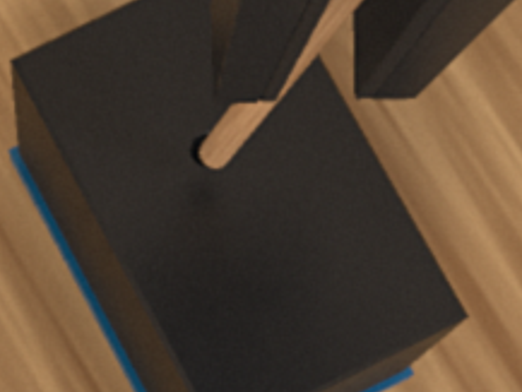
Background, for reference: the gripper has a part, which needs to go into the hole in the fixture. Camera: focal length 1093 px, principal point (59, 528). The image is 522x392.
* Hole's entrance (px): (207, 149)
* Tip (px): (213, 154)
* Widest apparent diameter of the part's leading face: 30 px
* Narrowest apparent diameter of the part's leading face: 28 px
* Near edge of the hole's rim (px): (203, 165)
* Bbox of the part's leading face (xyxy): [199, 139, 228, 168]
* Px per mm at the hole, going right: 6.5
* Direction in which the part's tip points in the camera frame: [-0.17, 0.06, 0.98]
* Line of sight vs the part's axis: 28°
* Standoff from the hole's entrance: 0.70 cm
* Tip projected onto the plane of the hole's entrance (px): (207, 174)

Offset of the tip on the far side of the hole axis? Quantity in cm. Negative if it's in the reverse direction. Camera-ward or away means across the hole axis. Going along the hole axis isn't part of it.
-0.39

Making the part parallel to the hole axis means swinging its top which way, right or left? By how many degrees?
Left, 11°

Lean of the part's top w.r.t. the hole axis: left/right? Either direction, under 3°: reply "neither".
Right
